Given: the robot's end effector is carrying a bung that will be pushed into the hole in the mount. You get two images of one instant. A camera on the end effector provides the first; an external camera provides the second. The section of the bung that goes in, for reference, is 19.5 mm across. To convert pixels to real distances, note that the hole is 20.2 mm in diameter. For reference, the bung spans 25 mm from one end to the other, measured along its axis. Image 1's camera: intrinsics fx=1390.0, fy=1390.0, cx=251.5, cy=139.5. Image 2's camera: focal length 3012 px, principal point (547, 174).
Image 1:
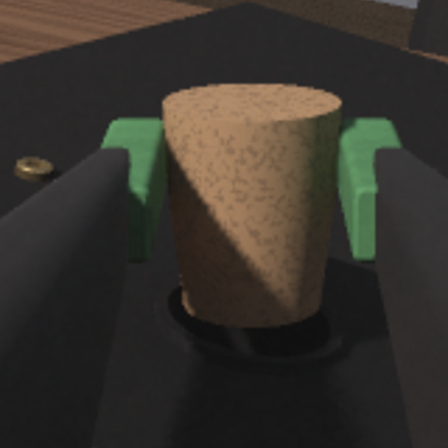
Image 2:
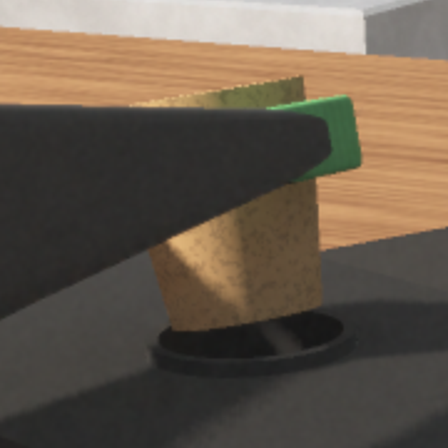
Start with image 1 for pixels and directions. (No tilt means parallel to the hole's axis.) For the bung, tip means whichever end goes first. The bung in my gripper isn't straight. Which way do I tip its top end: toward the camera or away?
Toward the camera.
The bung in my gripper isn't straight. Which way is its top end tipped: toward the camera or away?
Away from the camera.
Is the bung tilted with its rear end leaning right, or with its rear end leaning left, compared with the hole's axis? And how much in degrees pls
11 deg left
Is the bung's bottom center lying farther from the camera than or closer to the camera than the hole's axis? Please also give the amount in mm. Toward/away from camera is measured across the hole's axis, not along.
0.2 mm closer
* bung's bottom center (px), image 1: (251, 302)
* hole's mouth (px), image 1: (249, 315)
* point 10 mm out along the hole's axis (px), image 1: (265, 240)
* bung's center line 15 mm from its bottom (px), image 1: (251, 182)
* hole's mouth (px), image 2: (250, 332)
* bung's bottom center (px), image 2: (248, 316)
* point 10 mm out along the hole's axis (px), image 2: (245, 243)
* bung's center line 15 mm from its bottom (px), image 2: (224, 180)
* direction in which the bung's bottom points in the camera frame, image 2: [0.17, 0.98, 0.05]
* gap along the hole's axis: 1.9 mm
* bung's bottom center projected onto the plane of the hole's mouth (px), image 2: (249, 333)
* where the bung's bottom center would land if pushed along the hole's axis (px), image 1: (248, 316)
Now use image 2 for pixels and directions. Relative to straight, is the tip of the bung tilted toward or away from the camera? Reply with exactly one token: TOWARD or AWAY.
TOWARD
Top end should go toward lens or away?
toward
